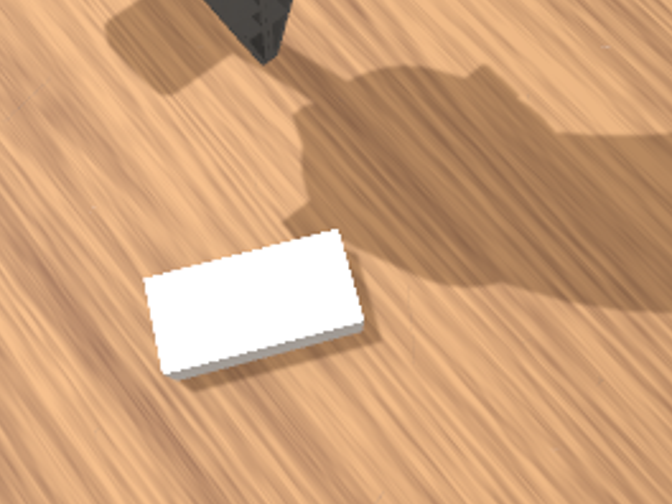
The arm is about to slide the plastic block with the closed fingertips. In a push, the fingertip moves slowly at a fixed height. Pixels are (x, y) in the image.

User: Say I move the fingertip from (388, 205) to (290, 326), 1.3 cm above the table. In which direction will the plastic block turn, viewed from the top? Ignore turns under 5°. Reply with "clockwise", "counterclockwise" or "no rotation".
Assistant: clockwise
